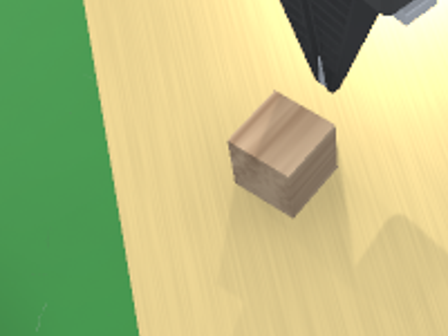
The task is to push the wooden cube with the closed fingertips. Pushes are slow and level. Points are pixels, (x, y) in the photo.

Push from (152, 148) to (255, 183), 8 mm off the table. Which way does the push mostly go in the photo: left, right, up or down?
right

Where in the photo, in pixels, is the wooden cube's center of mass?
(284, 154)

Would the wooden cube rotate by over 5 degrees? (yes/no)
yes
